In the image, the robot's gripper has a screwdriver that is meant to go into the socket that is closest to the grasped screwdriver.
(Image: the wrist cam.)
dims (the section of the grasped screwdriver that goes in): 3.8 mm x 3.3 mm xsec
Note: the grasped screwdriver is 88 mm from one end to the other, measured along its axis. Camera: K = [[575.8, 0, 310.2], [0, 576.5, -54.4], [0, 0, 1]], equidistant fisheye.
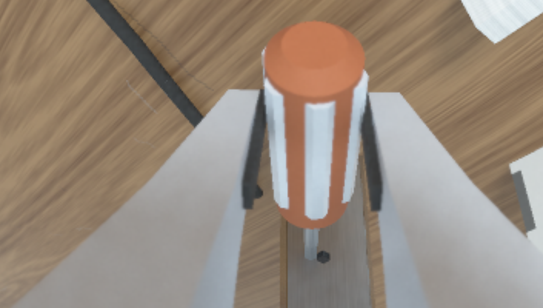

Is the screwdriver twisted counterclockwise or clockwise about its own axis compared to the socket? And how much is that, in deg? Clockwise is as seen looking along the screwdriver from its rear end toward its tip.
Can't tell exactly from this view: somewhere between 11° clockwise and 19° counterclockwise. A closer look or another angle would help.
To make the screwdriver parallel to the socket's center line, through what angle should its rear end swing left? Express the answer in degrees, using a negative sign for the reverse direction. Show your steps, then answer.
Tip at [310, 254]
50 mm back along its center line: [312, 167]
If it were straight, that would be at [312, 167]
The difference has a component of 0.0 px left
At about 4.76 px/mm, that's 0.0 / 4.76 = 0.0 mm
Its rear end leans asin(0.0 / 50) = 0° that way
=> 0
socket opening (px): [323, 257]
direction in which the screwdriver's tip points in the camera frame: [-0.01, 0.80, 0.60]
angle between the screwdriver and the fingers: 66°
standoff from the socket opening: 0.2 mm
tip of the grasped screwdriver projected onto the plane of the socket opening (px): [310, 255]
